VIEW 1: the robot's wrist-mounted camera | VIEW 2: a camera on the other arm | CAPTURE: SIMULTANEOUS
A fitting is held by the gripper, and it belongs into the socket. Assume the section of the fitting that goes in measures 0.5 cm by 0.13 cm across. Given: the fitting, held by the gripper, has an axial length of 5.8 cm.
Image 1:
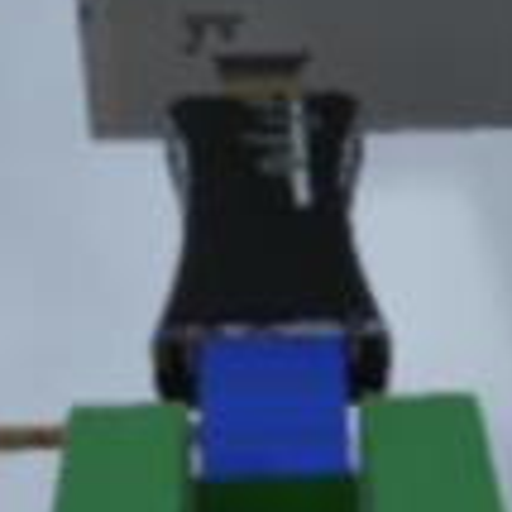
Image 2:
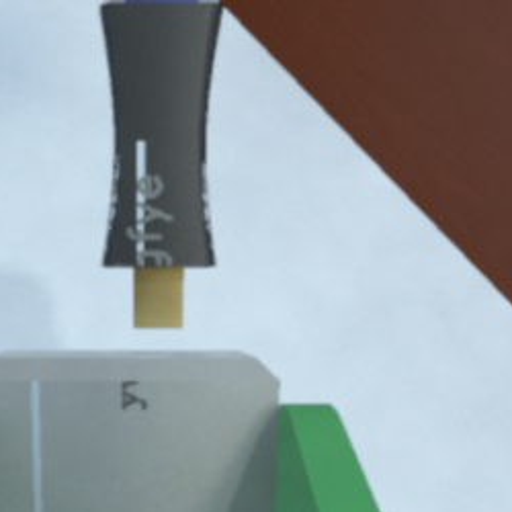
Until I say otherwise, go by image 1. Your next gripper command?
It's lined up and straight, so guide it straight in.

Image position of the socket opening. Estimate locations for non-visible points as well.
(261, 71)

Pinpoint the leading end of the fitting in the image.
(262, 89)

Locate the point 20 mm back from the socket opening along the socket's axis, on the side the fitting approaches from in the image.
(267, 242)

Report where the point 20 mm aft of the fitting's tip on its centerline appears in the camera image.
(268, 266)

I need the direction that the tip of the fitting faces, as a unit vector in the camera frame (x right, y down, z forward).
[-0.03, -0.67, 0.74]

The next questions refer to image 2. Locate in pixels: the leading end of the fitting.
(157, 328)

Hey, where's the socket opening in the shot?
(157, 352)

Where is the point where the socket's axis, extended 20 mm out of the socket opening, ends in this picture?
(159, 142)

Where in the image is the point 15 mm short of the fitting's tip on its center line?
(159, 170)

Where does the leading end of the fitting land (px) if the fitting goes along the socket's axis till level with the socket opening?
(157, 352)

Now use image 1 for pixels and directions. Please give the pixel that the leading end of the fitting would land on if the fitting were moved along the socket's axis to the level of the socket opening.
(261, 71)
